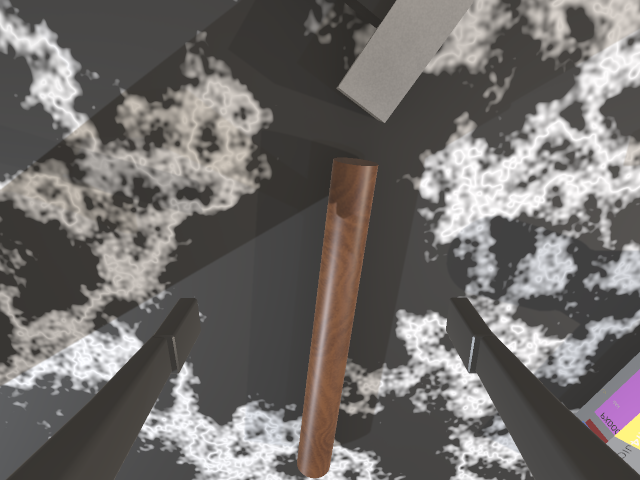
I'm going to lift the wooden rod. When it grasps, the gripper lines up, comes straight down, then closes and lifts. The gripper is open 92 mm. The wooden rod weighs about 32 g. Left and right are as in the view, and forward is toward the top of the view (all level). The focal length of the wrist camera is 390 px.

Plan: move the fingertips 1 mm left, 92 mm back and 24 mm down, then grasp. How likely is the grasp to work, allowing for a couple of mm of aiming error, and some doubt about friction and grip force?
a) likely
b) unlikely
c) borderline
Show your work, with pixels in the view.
Open fingertips: (230, 446) and (410, 447)
Their height above the table: 29 mm
Way in: clear.
Between the pads: nothing. They close 10 mm short of it.
Answer: b
